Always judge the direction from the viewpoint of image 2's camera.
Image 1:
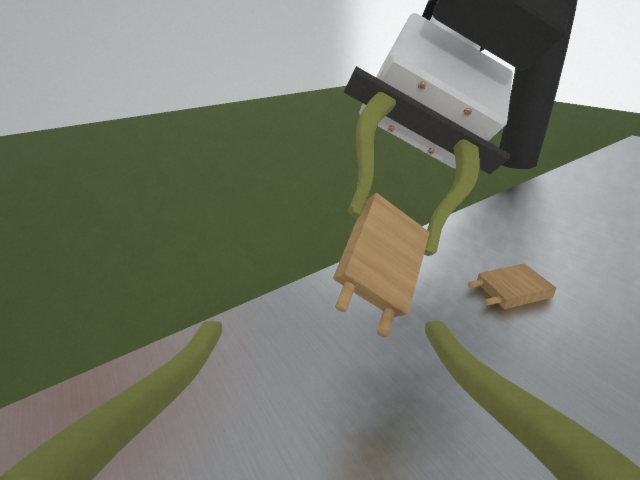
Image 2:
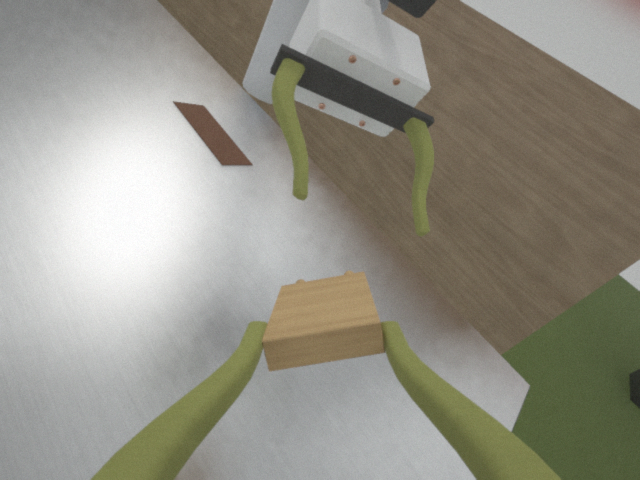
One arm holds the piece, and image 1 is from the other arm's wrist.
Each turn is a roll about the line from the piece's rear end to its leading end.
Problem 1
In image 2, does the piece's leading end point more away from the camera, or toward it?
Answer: away
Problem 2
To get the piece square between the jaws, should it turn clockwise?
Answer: yes
